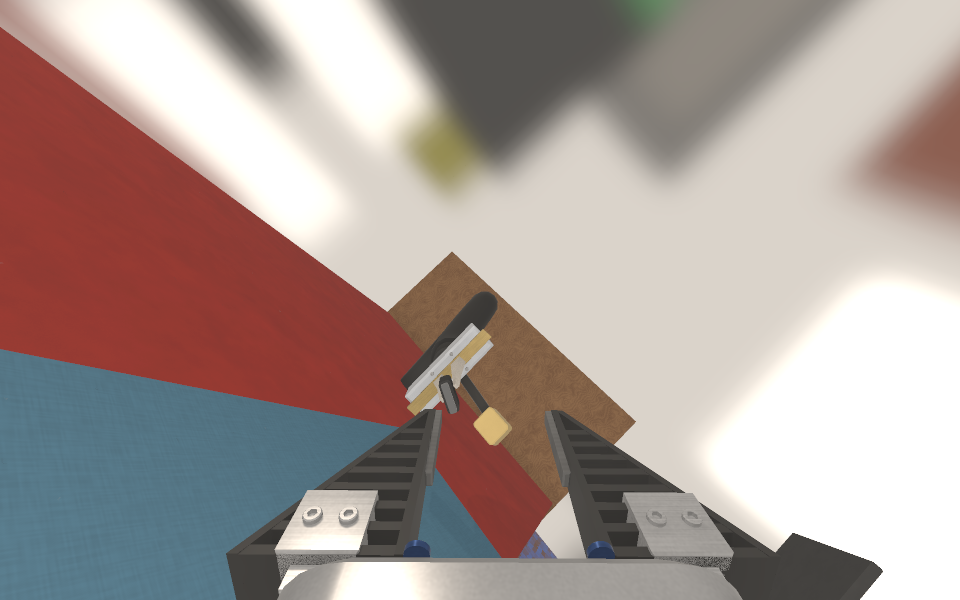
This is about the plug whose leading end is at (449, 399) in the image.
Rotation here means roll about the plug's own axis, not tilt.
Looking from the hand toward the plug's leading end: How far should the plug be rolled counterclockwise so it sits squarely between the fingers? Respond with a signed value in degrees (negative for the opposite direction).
-26.7

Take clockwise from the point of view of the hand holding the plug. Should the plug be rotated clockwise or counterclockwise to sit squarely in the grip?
clockwise

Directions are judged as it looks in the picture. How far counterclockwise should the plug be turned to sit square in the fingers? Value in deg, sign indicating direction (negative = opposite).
26.7

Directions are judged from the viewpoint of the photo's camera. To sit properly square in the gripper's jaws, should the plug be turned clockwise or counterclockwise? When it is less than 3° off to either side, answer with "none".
counterclockwise

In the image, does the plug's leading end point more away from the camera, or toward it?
toward
